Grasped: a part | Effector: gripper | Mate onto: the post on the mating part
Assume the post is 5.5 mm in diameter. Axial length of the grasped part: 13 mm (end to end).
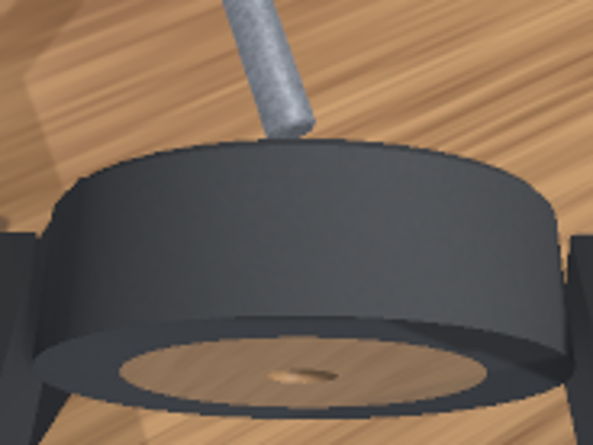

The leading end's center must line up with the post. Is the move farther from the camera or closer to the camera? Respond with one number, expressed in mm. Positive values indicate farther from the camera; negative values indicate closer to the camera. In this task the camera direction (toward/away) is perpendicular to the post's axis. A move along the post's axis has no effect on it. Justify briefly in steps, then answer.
Leading end at (303, 219), post at (292, 133)
Gap along the axis ≈ 10.0 mm
Pushed straight on, it lands at (270, 120)
Its miss has a component of 20.8 px closer to the camera
Scale that way ≈ 2.98 px/mm
Offset = 20.8 / 2.98 = 7.0 mm
=> 7.0
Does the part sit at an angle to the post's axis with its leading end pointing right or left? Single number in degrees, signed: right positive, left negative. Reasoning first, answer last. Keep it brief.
Leading end at (303, 219)
10 mm back along its center line: (303, 336)
If it were straight, that would be at (339, 330)
The difference has a component of 36.9 px left
At about 11.07 px/mm, that's 36.9 / 11.07 = 3.3 mm
Its back end leans asin(3.3 / 10) = 19° that way, so its leading end points right
=> 19
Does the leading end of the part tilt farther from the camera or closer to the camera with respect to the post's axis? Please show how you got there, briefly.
If it were straight, the part would be seen about 77° from end-on
It's seen about 75° from end-on
Its back end leans 77 - 75 = 2° closer to the camera, so its leading end points farther from the camera
=> farther
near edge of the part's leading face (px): (278, 135)
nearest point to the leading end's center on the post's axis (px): (325, 229)
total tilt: 20°
